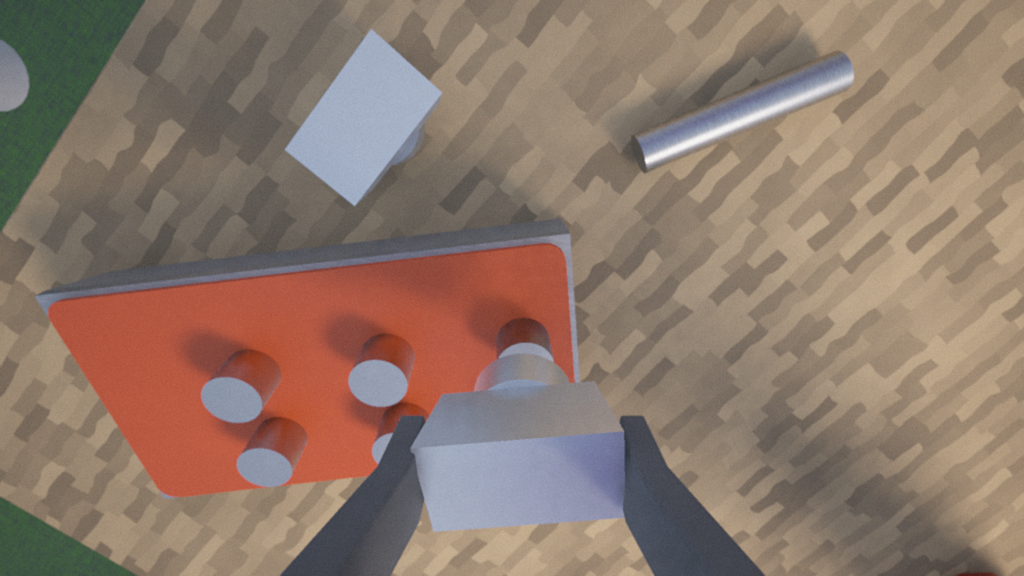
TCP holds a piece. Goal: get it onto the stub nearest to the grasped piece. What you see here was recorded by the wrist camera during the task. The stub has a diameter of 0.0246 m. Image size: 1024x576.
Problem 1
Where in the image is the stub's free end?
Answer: x=525, y=367
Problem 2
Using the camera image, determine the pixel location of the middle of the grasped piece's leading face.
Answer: x=522, y=393
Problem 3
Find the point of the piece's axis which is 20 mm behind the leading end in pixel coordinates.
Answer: x=522, y=432
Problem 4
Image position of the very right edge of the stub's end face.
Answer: x=553, y=364
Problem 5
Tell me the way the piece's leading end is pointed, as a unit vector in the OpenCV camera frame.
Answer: [0.00, -0.45, 0.89]
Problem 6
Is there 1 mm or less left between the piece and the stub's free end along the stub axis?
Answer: No
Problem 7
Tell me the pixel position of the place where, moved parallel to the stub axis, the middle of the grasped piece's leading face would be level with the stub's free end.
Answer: x=519, y=348
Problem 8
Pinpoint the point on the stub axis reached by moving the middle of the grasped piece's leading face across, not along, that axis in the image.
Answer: x=529, y=413
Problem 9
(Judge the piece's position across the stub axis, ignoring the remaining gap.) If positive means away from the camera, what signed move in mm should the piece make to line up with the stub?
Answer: +10 mm
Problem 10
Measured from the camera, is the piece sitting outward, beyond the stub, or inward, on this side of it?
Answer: Inward
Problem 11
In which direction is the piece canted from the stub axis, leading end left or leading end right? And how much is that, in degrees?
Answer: 2° right
